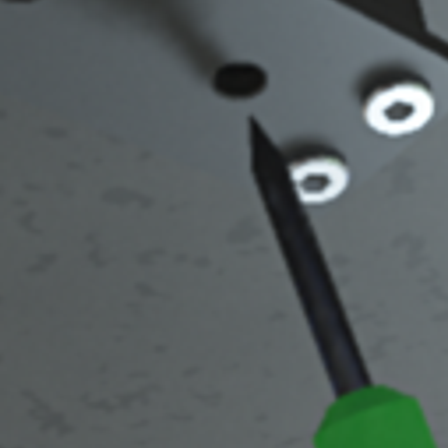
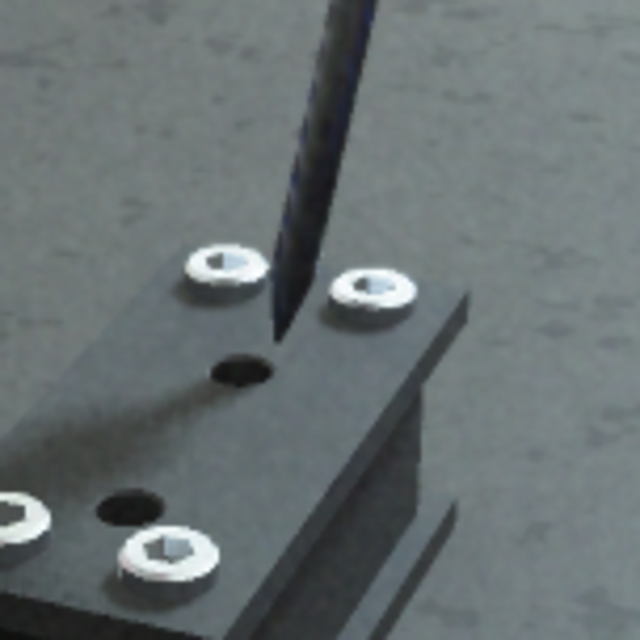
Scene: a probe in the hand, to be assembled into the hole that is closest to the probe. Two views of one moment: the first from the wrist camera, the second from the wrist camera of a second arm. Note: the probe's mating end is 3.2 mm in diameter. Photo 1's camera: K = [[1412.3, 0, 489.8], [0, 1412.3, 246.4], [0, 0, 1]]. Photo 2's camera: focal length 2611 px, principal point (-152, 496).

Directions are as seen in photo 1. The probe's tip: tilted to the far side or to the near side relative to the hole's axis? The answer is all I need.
near side
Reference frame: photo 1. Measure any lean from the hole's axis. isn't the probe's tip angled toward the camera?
yes
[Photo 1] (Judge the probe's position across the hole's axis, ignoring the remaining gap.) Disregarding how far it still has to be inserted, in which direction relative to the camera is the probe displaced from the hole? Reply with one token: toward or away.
away
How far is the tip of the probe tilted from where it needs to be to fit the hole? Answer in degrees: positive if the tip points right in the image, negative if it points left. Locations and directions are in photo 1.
-12°
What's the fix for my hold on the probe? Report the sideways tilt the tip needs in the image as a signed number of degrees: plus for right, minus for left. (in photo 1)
12°
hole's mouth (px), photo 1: (239, 81)
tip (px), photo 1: (250, 116)
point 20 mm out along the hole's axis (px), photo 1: (267, 282)
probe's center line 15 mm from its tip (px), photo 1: (312, 279)
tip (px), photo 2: (277, 343)
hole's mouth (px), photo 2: (240, 370)
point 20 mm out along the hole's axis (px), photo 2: (243, 100)
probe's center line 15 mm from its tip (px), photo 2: (325, 130)
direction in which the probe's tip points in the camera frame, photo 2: [-0.18, 0.95, 0.25]
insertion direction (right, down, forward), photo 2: [0.07, 0.86, 0.51]
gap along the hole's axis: 1.3 mm
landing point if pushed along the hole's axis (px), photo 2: (277, 359)
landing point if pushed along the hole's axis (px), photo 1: (248, 104)
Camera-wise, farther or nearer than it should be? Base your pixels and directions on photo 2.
Farther
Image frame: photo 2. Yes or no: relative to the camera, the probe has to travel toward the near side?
Yes
